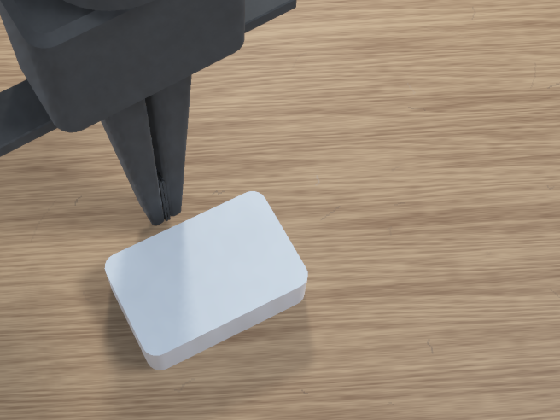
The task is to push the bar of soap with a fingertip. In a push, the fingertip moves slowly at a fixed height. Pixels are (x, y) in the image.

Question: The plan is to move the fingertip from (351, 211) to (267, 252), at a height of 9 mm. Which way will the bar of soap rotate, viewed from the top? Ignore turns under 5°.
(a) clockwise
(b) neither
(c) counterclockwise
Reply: b
